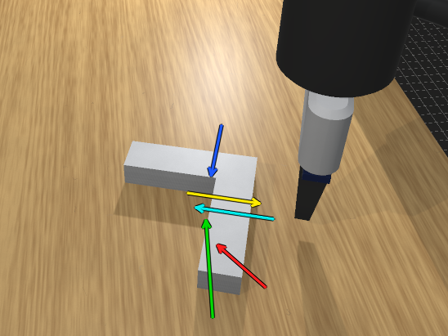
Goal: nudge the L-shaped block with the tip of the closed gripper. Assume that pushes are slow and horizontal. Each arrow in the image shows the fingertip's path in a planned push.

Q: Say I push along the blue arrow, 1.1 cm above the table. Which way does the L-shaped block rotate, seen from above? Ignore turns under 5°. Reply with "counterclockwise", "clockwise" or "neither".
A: neither
